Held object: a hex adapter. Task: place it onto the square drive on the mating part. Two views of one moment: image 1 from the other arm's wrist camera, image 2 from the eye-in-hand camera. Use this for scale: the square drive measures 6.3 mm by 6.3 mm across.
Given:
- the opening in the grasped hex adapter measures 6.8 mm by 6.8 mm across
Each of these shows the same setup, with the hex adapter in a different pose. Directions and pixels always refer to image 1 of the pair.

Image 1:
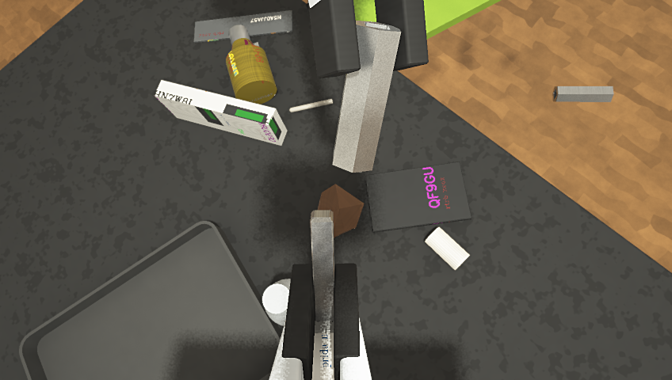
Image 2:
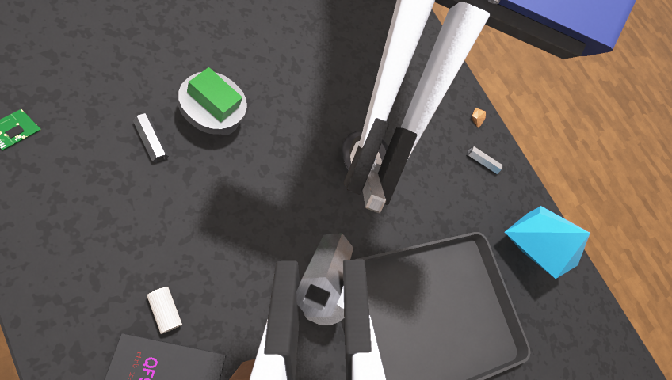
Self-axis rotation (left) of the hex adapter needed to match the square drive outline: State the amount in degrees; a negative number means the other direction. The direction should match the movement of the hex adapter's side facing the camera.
0

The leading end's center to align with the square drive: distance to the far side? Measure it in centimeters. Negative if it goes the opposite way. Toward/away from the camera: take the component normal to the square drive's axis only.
-2.03

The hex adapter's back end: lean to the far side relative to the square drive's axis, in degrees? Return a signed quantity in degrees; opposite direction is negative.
-4

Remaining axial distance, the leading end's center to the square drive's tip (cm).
0.71 cm

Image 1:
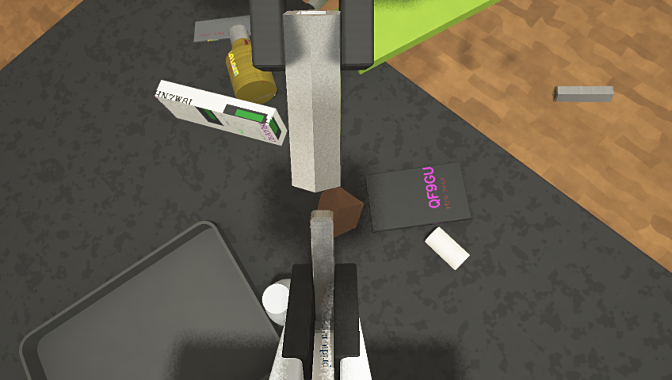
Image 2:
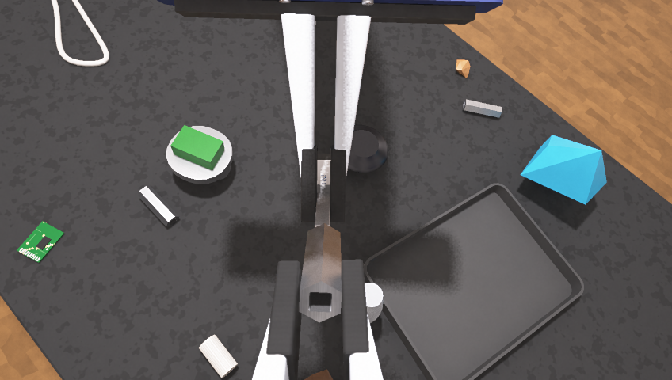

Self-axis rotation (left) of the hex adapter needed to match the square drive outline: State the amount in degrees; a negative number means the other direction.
-2

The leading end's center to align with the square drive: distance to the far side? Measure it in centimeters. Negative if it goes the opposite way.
+0.28

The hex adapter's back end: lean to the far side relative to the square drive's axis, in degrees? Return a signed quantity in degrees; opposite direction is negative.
-2

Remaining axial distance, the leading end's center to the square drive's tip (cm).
1.14 cm

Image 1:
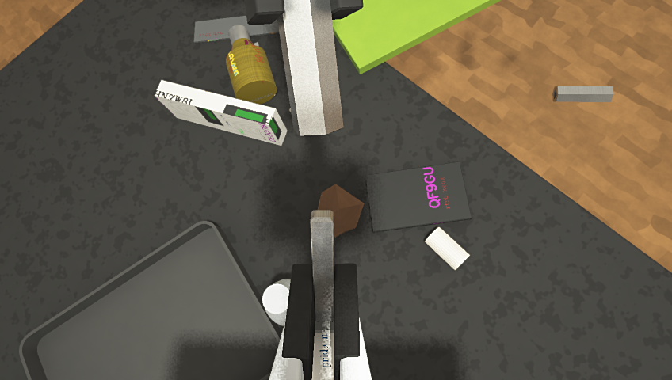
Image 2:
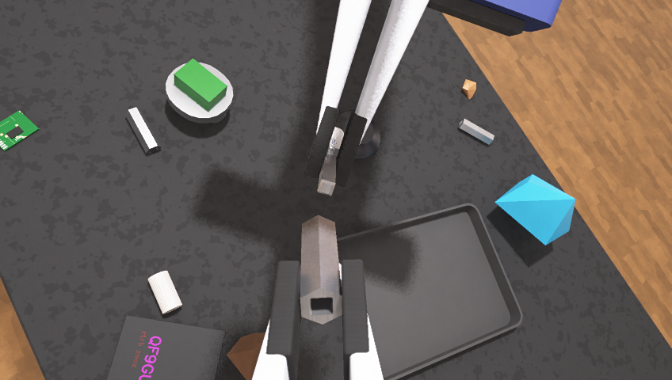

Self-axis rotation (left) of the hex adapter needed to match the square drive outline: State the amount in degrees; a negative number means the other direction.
+19

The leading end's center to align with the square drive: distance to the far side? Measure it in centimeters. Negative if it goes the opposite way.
-0.86

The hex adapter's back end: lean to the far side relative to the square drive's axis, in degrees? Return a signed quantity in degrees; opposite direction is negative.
+3

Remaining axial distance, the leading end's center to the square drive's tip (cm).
2.20 cm

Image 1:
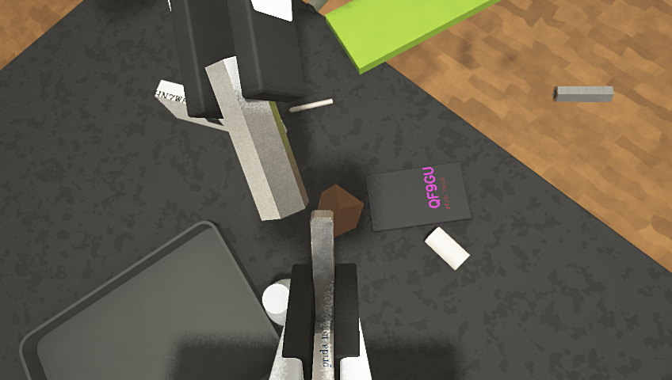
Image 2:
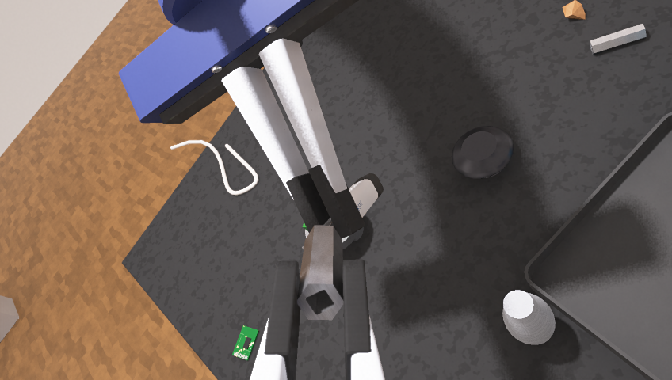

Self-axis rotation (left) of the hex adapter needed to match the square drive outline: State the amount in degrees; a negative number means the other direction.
-2

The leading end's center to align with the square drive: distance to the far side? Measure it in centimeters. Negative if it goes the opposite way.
+0.21

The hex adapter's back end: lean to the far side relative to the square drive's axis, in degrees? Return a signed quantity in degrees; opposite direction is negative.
+13

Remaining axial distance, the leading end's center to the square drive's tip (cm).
0.25 cm

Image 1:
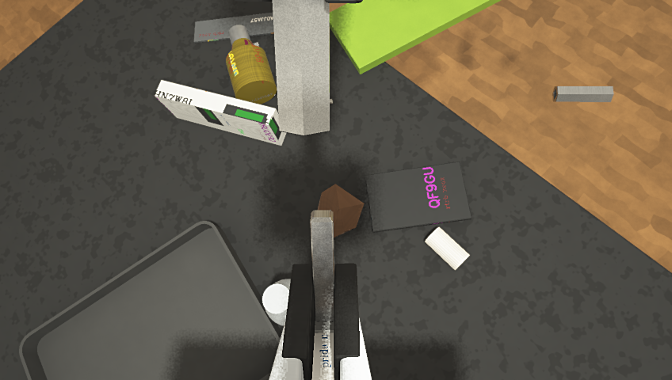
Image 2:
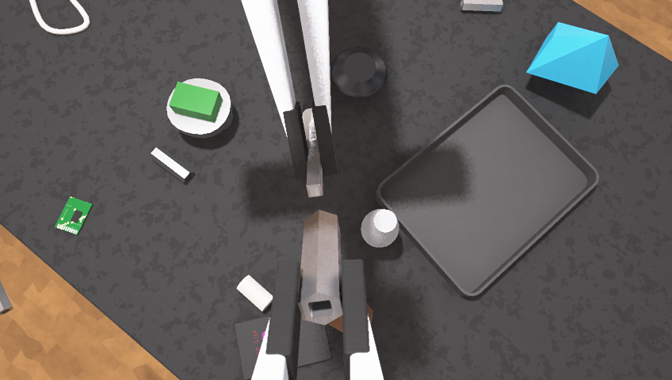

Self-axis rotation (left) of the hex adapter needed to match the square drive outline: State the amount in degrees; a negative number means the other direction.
+1

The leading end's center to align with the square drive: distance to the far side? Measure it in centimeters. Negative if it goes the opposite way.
+0.15

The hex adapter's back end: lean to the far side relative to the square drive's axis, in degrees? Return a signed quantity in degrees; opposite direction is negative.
-1

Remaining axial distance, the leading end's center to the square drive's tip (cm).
2.60 cm

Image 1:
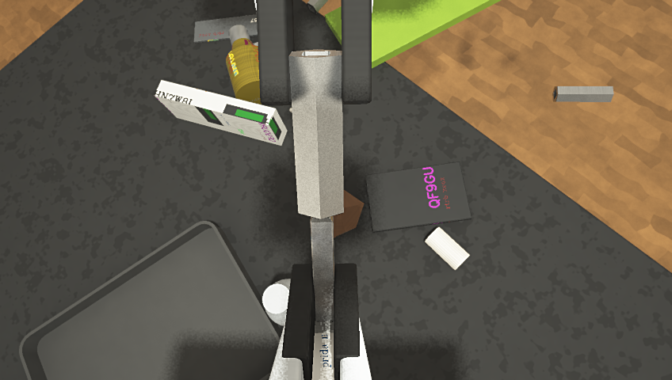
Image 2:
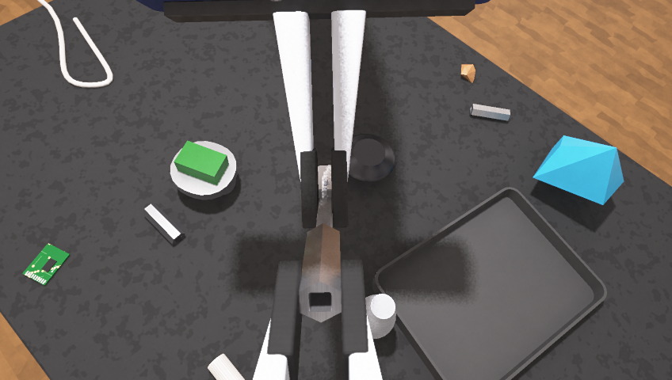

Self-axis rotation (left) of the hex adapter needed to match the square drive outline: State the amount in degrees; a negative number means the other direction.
0

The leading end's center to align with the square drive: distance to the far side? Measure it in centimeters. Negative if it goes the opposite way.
0.00

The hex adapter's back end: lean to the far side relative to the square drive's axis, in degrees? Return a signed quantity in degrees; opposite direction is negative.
0

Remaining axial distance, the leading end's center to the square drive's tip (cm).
0.19 cm
